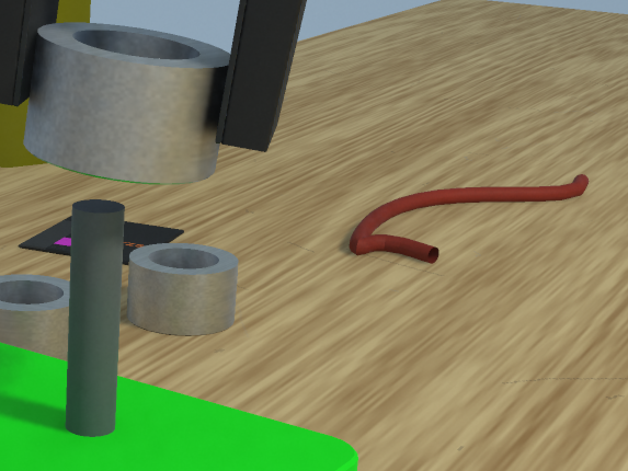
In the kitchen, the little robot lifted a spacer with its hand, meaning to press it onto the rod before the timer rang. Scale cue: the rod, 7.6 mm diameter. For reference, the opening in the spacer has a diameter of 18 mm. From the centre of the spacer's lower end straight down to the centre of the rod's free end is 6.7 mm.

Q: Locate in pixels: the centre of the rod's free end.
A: (98,206)

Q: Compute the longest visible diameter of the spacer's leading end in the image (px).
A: 193 px

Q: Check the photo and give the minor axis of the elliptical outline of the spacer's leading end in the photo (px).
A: 47 px

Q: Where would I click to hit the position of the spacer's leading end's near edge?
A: (118,181)

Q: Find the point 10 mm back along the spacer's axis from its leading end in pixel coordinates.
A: (129,87)

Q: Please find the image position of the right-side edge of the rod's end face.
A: (124,207)

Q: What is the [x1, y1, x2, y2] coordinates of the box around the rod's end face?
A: [72, 199, 124, 213]

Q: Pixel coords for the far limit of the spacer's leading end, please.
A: (119,134)

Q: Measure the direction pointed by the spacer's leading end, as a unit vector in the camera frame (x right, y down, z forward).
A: [-0.14, 0.91, 0.38]

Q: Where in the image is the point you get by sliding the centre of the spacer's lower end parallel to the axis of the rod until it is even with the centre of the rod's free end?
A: (117,201)

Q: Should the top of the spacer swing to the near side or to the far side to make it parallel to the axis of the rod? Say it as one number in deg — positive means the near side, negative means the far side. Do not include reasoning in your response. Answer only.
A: -1

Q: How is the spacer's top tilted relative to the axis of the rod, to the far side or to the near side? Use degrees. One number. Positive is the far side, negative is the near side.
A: -1

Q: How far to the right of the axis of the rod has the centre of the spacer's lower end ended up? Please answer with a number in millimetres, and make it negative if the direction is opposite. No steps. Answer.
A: 2.7

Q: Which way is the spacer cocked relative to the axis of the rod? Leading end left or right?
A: left

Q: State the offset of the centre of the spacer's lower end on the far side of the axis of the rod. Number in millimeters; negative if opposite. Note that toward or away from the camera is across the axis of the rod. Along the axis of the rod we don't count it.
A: 2.9

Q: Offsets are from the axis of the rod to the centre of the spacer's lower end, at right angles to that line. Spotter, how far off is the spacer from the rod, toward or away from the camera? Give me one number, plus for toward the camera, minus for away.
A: -2.9 mm

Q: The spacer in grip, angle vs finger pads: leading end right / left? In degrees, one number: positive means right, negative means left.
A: 0
